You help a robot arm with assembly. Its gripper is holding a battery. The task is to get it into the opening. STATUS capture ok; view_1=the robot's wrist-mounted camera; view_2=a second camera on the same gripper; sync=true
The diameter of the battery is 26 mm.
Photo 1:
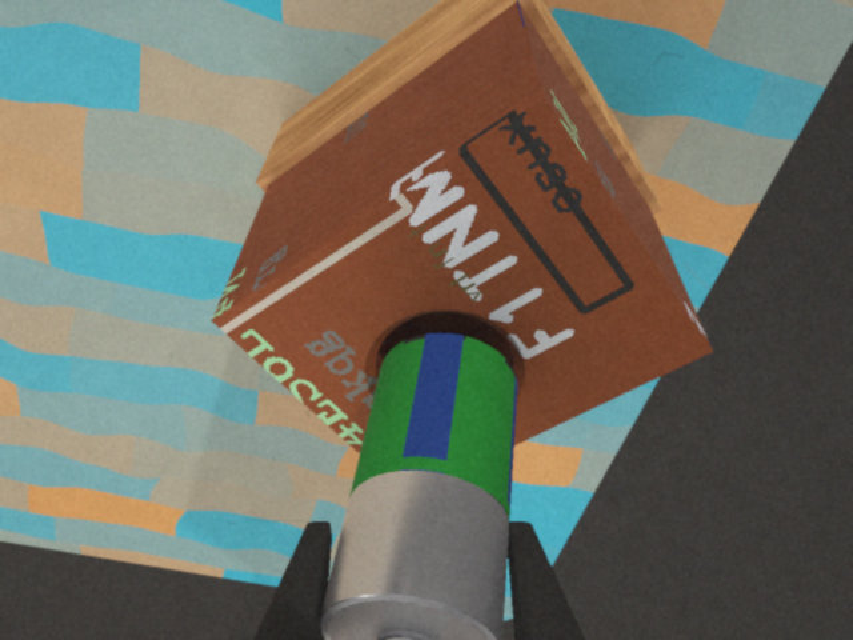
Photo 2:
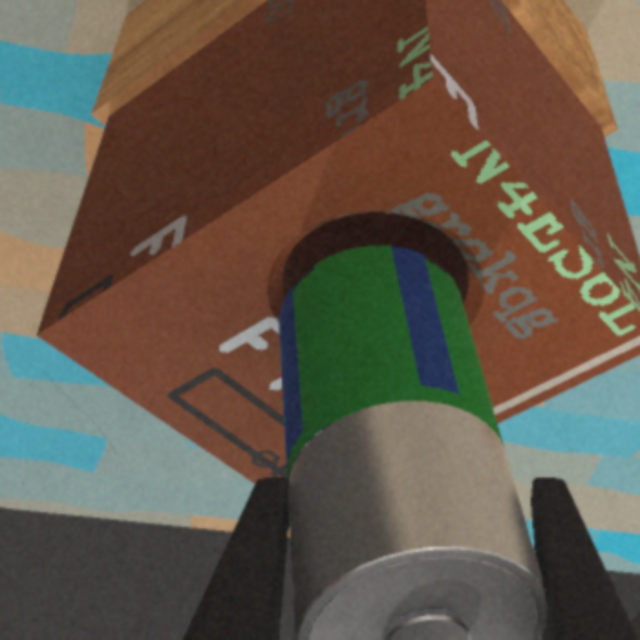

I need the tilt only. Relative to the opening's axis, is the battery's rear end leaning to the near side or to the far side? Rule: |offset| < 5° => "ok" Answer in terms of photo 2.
near side
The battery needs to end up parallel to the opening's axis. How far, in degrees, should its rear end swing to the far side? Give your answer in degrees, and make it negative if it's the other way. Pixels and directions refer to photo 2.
6
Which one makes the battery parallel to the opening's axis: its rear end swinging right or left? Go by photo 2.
left
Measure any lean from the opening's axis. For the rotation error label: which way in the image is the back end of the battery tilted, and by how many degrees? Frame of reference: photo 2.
Right, 6°
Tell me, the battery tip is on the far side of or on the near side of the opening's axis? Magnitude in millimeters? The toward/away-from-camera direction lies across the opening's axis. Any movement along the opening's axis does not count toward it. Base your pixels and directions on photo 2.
1.4 mm to the far side
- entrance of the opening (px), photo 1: [444, 374]
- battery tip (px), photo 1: [448, 381]
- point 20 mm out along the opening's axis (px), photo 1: [443, 450]
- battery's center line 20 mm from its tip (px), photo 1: [435, 468]
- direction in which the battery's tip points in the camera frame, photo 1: [0.14, -0.68, 0.72]
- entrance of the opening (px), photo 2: [376, 293]
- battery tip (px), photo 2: [371, 319]
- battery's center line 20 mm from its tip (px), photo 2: [388, 421]
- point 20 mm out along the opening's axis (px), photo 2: [377, 403]
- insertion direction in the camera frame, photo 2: [-0.03, -0.64, 0.77]
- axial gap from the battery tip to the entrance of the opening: 3.7 mm
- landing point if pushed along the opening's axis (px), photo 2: [371, 300]
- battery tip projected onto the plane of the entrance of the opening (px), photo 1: [448, 368]
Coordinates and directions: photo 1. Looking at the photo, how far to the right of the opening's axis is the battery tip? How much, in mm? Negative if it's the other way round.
0.7
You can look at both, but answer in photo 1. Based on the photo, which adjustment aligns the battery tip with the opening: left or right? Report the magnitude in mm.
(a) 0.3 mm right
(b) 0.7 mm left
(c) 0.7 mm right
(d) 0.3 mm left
b
